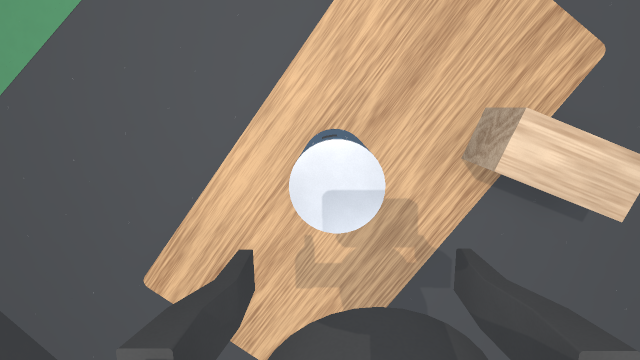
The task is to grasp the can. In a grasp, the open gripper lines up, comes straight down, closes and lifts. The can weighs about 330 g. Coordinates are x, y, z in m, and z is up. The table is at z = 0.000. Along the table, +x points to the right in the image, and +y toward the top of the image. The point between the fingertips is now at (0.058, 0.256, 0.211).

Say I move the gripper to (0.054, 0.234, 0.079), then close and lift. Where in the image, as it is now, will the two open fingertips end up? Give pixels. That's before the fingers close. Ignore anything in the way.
(283, 223) and (392, 223)

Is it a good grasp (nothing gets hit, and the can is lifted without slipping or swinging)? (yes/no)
no
